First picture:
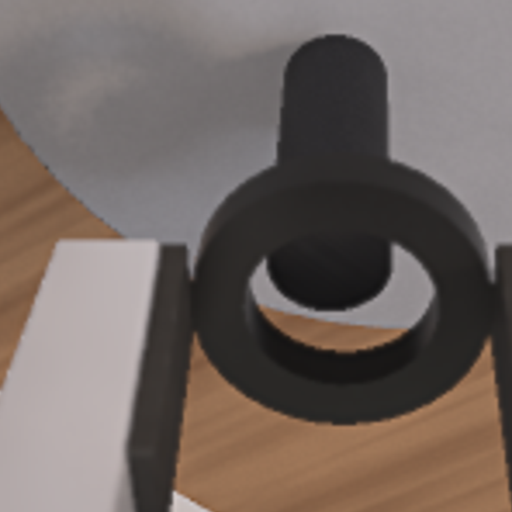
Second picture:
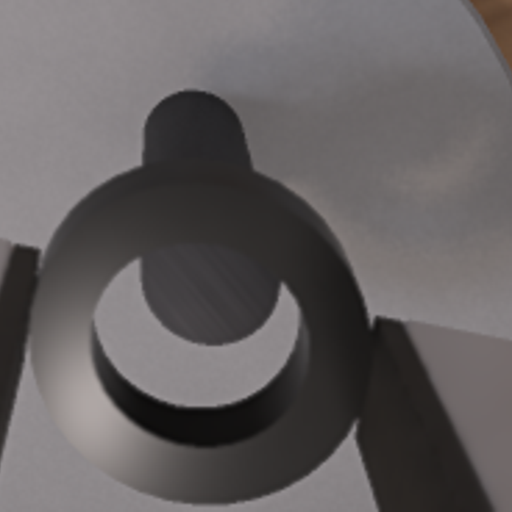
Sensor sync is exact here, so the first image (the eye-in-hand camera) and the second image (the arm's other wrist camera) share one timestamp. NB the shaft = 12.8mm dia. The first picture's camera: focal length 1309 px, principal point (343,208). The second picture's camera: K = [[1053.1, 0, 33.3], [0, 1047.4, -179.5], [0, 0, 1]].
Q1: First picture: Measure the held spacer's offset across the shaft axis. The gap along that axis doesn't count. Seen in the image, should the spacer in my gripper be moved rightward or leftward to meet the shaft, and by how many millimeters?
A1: Leftward, 1 mm
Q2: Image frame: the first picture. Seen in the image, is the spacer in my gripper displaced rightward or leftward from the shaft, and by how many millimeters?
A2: Rightward, 1 mm
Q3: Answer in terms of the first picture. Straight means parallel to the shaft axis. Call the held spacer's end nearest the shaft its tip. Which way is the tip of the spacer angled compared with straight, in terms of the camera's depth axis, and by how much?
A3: Away from the camera, 3°
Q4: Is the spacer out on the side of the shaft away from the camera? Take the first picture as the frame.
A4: No
